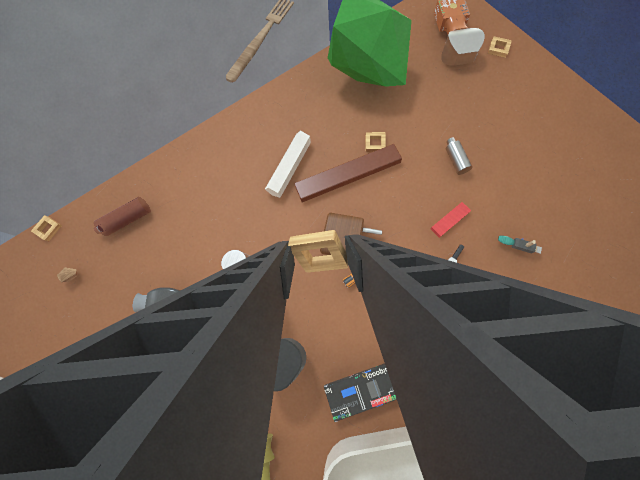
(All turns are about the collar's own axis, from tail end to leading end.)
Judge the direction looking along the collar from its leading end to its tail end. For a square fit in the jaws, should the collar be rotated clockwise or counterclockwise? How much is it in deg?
18 deg counterclockwise
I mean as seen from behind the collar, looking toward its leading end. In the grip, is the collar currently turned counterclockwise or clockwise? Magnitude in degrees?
18 deg counterclockwise
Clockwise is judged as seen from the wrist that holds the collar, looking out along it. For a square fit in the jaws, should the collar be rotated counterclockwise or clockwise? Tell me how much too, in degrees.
18 deg clockwise
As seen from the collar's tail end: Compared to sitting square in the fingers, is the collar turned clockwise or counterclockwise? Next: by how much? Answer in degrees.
18 deg counterclockwise
